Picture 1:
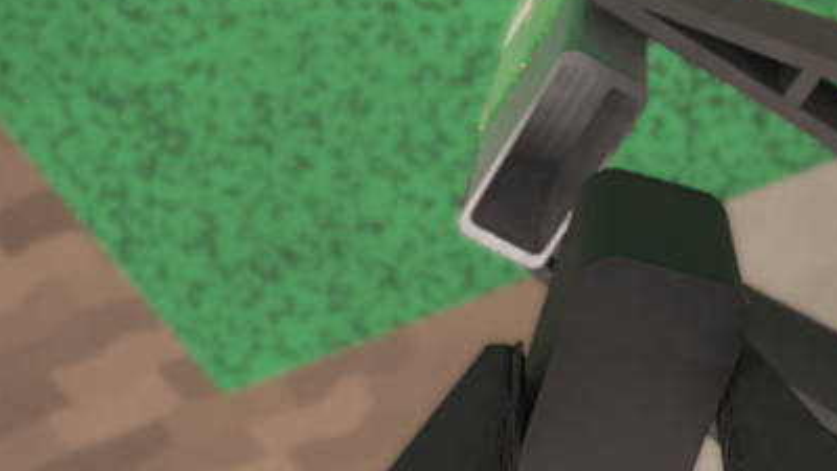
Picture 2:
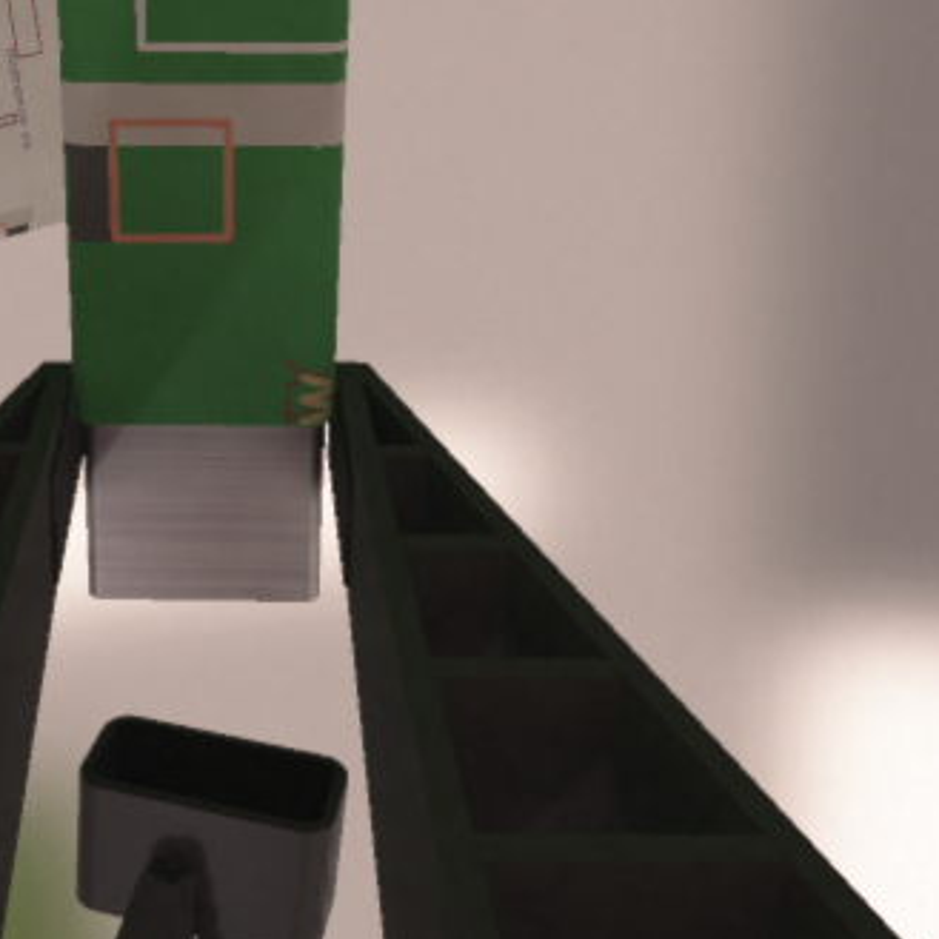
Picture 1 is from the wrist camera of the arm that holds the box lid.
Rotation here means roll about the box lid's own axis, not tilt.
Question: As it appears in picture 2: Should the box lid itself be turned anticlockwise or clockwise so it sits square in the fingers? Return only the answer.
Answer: clockwise
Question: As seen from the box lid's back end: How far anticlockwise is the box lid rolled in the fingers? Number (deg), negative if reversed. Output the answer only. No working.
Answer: -18
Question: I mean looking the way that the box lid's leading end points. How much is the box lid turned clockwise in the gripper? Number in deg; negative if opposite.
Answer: +18
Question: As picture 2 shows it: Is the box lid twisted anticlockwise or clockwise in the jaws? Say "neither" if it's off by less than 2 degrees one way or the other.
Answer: anticlockwise
